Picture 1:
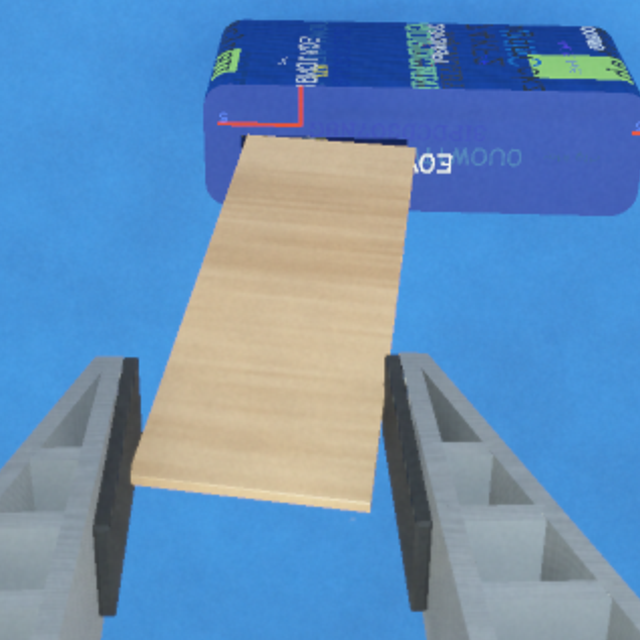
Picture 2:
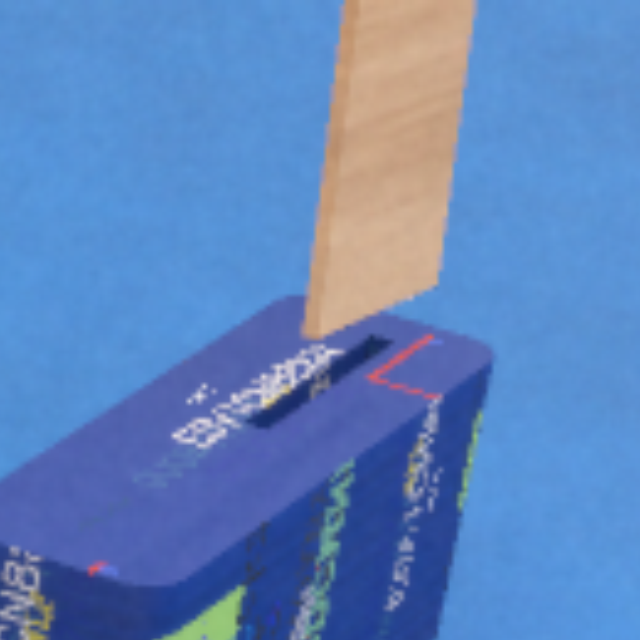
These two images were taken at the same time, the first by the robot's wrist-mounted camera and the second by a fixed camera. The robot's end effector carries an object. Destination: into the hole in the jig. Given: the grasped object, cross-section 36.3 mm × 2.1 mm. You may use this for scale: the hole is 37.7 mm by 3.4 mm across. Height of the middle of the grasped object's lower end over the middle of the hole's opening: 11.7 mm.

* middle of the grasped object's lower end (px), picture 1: (331, 144)
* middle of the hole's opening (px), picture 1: (323, 143)
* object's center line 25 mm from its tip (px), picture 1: (315, 211)
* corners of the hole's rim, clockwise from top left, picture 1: (240, 135), (407, 139), (407, 152), (240, 148)
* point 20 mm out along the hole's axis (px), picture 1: (321, 186)
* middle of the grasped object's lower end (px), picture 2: (371, 311)
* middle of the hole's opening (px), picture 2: (320, 381)
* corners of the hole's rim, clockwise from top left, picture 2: (242, 422), (371, 335), (395, 341), (267, 430)
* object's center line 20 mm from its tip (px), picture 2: (391, 153)
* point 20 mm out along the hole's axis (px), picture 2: (347, 234)
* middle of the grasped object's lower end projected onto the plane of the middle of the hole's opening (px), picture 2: (354, 397)
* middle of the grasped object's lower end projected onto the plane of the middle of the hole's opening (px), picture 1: (331, 121)
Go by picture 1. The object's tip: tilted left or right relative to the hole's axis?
right
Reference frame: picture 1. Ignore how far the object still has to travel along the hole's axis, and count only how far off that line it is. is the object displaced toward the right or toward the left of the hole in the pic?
toward the right
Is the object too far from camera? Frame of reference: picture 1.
No
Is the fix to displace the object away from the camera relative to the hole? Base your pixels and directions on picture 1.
Yes
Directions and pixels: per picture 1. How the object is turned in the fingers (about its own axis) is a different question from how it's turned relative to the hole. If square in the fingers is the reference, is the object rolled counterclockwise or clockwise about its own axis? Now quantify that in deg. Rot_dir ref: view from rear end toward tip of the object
0.9° counterclockwise
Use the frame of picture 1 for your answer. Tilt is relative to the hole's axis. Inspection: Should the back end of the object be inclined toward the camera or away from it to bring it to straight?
The back end should be inclined 6.1° toward the camera.
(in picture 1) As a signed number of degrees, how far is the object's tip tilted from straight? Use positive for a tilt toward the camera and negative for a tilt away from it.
+6.1°
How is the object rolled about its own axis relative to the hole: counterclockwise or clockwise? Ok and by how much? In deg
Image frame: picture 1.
0.0°
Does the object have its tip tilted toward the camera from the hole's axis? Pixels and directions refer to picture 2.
yes
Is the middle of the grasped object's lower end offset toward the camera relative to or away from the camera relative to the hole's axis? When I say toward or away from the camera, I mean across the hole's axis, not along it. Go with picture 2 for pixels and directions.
toward
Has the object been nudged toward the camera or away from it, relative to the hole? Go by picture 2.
Toward it
